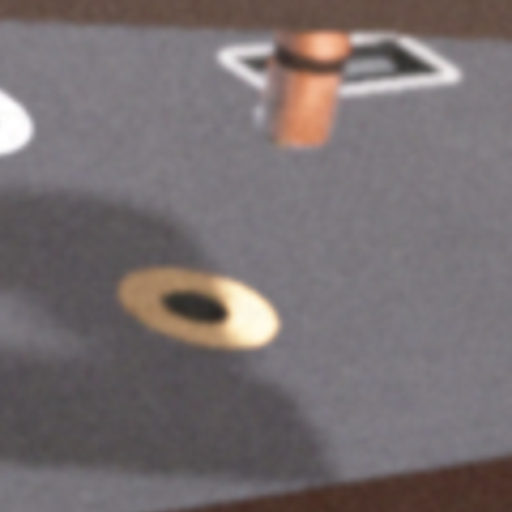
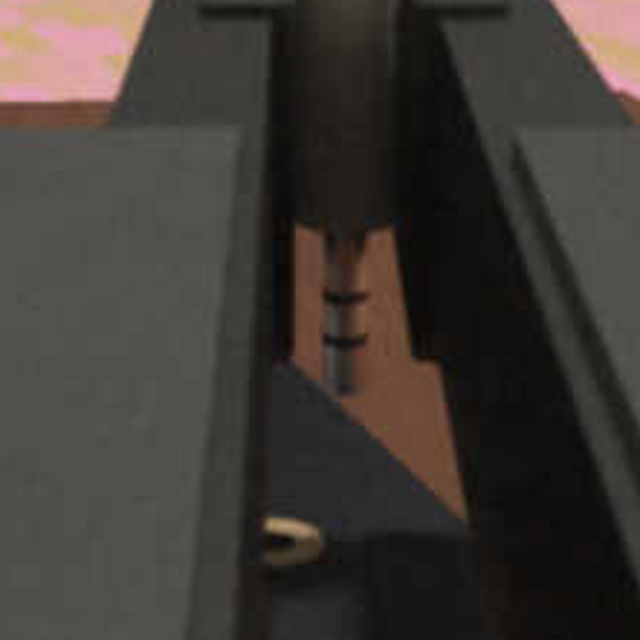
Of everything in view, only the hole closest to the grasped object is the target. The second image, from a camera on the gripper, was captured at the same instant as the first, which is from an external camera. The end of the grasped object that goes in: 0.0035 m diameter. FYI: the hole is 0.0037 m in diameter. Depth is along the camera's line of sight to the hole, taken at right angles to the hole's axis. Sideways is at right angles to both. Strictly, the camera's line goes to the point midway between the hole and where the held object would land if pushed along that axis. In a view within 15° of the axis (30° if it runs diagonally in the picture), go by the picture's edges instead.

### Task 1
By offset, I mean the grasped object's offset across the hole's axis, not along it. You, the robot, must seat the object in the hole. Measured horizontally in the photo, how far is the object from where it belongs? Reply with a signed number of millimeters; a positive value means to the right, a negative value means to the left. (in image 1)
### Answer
+2 mm

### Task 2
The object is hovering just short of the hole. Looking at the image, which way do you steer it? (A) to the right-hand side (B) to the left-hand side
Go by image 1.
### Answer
B

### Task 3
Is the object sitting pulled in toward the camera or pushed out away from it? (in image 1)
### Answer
Pulled in toward the camera, 5 mm.

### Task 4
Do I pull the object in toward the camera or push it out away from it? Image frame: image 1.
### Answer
Push it out away from the camera, 5 mm.
